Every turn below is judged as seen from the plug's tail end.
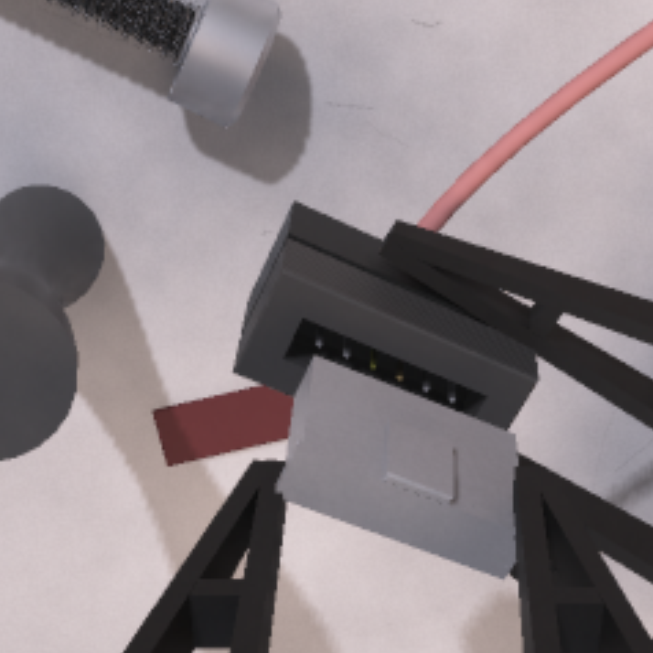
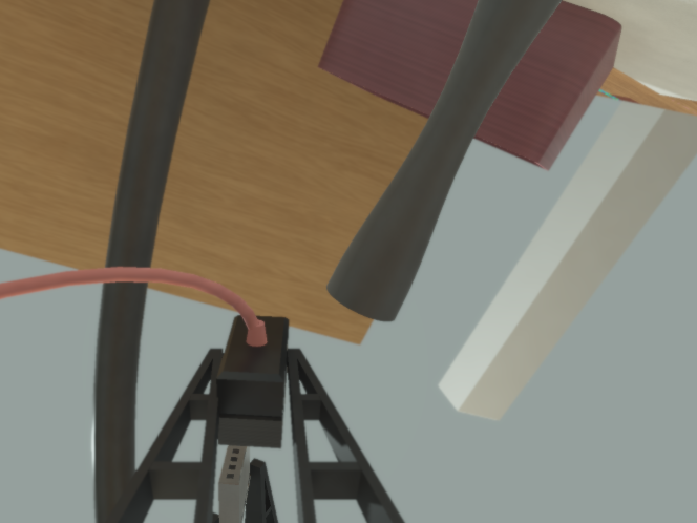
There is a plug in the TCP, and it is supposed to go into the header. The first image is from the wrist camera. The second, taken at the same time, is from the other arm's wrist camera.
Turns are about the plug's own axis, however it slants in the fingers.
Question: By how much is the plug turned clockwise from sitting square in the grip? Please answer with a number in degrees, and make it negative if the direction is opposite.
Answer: 23
